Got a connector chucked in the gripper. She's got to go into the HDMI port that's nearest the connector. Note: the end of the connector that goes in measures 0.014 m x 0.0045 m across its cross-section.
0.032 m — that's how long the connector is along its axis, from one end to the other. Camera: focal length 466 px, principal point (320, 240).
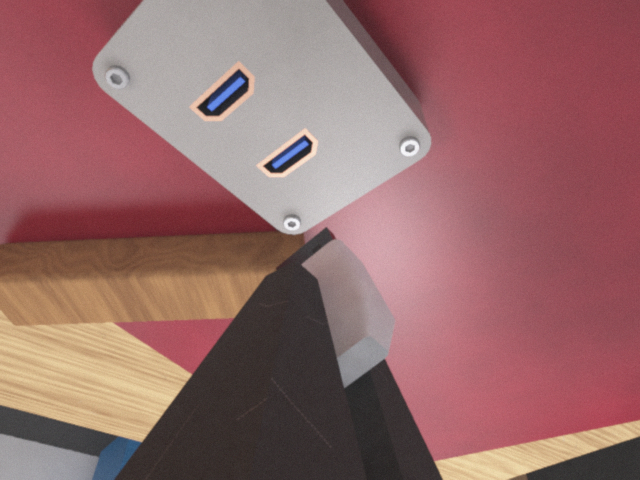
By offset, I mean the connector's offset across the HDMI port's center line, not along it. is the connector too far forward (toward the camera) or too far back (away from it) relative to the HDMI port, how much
too far back, 4 mm
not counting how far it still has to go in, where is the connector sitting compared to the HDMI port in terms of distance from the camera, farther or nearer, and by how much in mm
farther, 4 mm
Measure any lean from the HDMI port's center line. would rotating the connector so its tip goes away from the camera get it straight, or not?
no
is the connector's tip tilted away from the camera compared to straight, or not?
yes
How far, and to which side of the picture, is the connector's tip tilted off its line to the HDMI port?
13° to the left
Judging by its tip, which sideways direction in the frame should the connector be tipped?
Right
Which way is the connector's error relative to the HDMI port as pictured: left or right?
Right
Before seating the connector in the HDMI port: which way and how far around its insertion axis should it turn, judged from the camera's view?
counterclockwise 4°
